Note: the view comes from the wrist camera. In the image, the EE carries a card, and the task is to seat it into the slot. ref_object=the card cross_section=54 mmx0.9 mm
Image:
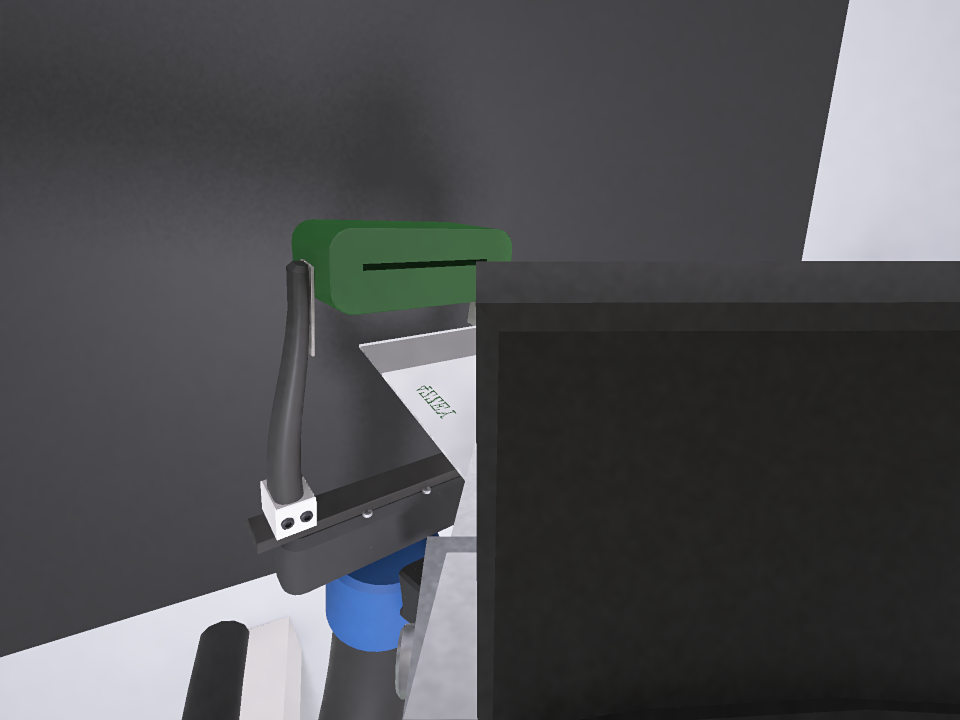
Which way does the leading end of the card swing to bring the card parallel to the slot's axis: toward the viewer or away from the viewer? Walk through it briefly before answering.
Leading end at (438, 332)
20 mm back along its center line: (463, 351)
If it were straight, that would be at (474, 349)
The difference has a component of 8.5 px toward the viewer
At about 2.44 px/mm, that's 8.5 / 2.44 = 3.5 mm
Its tail end leans asin(3.5 / 20) = 10° that way, so its leading end points away from the viewer
Final answer: toward
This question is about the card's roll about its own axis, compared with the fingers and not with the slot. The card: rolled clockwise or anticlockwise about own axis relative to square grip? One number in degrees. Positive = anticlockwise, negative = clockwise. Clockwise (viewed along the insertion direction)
0
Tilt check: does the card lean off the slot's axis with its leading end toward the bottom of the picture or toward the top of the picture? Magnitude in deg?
up, 5 degrees
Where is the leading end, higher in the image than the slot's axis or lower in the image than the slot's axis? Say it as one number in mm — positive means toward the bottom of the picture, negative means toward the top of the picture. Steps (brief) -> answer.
Leading end at (438, 332), slot at (430, 264)
Gap along the axis ≈ 24.6 mm
Pushed straight in, it lands at (401, 316)
Its miss has a component of 58.6 px toward the bottom of the picture
Scale that way ≈ 2.65 px/mm
Offset = 58.6 / 2.65 = 22.1 mm
Final answer: 22.1
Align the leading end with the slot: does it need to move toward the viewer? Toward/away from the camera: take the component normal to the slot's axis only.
no
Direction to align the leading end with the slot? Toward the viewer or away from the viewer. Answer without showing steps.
away
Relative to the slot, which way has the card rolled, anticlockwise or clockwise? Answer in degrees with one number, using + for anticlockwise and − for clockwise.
5
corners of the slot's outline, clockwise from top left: (362, 263), (486, 258), (486, 264), (363, 270)
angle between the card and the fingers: 27 degrees
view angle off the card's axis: 29 degrees
